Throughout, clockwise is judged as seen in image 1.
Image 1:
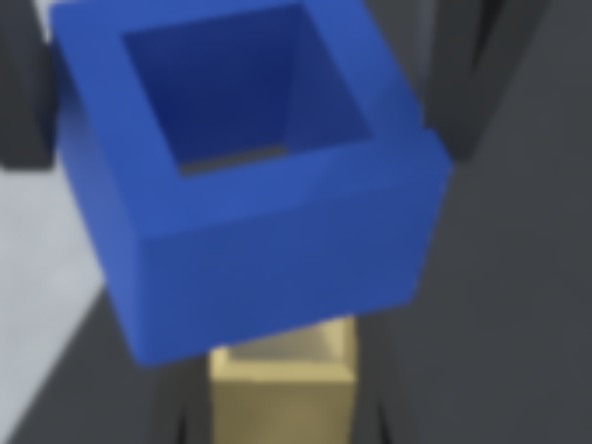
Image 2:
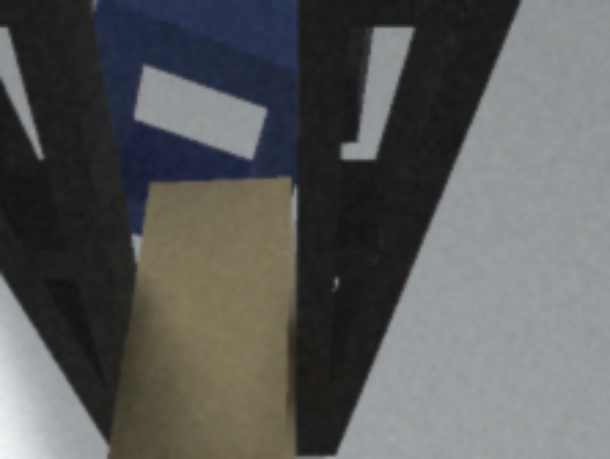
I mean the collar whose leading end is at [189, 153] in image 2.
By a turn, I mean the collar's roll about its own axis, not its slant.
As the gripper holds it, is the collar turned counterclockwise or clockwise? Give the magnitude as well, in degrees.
Counterclockwise, 20°
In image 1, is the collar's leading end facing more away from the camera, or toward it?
Away
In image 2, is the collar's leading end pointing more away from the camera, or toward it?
Toward
